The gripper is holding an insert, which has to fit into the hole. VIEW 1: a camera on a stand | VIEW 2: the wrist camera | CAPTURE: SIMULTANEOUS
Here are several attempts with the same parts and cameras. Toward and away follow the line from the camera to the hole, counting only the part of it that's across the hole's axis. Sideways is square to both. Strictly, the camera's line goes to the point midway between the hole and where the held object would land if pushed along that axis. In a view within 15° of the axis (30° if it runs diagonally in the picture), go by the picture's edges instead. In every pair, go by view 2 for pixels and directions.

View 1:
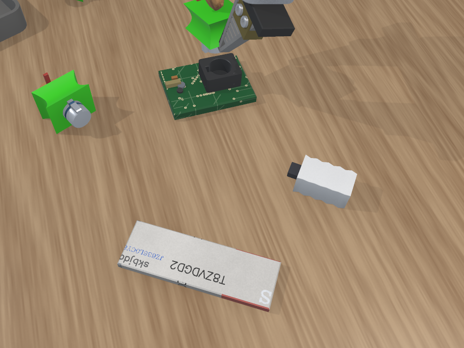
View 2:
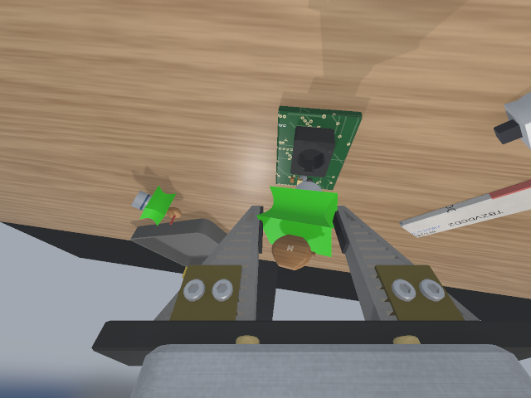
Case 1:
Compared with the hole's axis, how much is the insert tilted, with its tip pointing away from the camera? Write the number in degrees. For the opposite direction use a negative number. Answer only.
1.6
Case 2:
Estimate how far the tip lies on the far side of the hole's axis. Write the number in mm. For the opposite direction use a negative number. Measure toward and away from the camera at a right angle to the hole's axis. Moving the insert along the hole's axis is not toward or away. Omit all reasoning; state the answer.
4
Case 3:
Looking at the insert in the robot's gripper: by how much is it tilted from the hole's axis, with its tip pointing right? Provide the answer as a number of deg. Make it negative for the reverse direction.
10.8
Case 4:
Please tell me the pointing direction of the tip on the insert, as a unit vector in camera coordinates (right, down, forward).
[0.33, -0.76, 0.56]

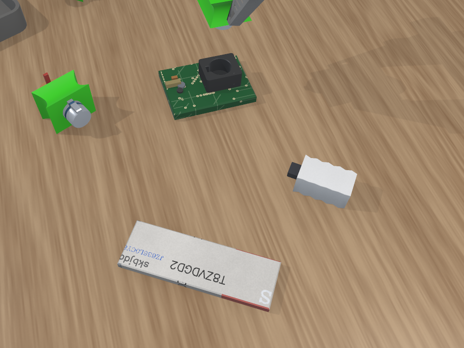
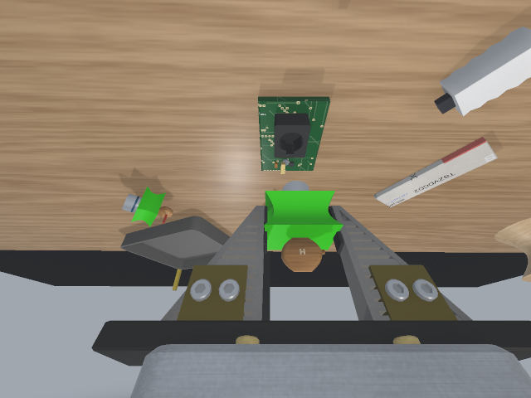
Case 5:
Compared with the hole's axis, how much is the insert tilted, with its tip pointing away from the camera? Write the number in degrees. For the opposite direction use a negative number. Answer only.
0.0
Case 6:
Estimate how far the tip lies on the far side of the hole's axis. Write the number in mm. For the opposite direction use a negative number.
0
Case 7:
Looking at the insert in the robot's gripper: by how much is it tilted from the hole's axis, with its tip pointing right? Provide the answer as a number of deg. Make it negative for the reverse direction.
0.0
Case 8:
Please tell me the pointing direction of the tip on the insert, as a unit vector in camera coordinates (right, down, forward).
[0.00, -0.81, 0.59]

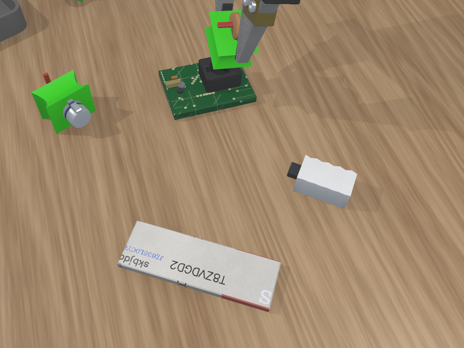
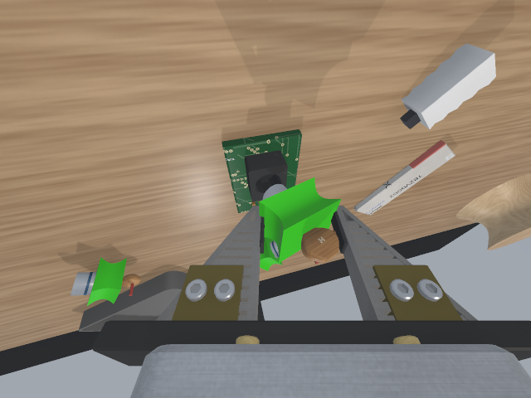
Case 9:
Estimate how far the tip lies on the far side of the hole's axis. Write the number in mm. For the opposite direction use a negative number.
-3
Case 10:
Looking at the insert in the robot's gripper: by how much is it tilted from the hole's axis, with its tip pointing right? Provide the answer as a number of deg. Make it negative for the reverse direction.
-19.1
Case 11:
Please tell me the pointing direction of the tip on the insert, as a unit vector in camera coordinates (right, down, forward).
[-0.55, -0.61, 0.57]

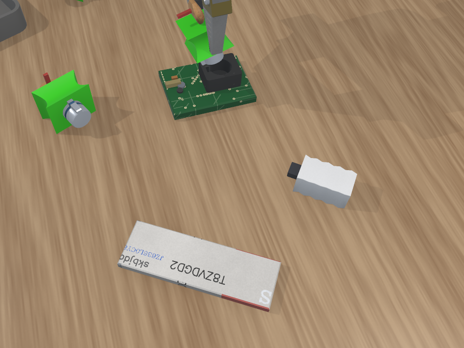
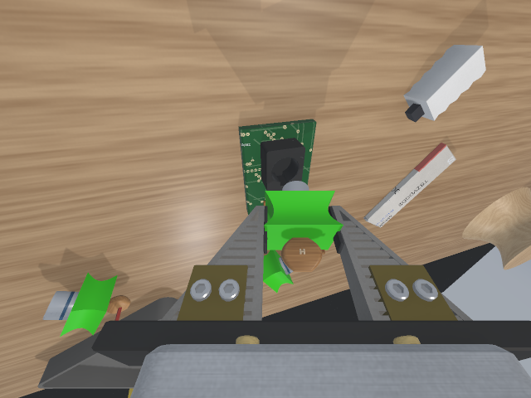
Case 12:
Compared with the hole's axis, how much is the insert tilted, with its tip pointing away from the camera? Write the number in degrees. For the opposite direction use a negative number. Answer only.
-4.7
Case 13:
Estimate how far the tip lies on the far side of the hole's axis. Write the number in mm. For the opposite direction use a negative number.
5
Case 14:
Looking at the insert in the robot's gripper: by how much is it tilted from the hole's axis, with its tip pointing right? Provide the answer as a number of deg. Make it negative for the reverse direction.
22.3
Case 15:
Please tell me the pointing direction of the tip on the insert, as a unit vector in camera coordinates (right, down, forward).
[0.00, -0.81, 0.59]
